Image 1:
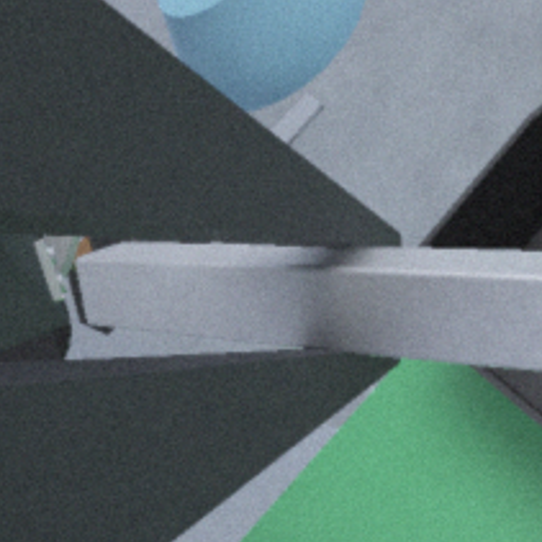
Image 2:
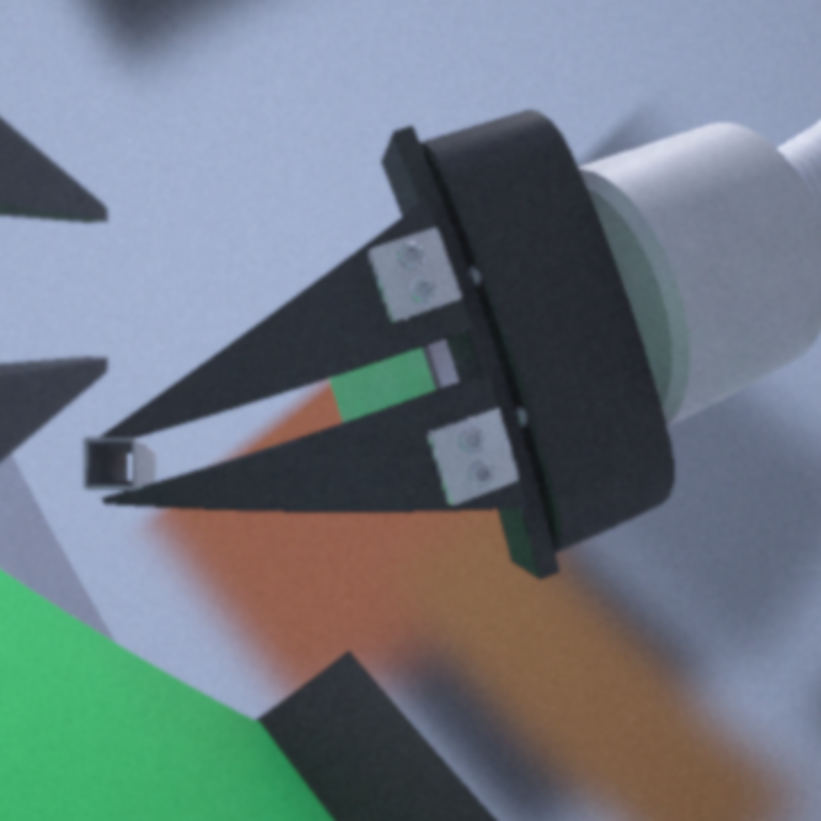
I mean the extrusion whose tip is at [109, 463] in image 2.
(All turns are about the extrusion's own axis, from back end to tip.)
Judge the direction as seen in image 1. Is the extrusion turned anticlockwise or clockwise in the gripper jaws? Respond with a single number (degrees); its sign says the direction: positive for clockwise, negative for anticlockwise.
-16.5

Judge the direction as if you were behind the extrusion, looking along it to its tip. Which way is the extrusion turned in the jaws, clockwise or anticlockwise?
anticlockwise

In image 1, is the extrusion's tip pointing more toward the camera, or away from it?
away
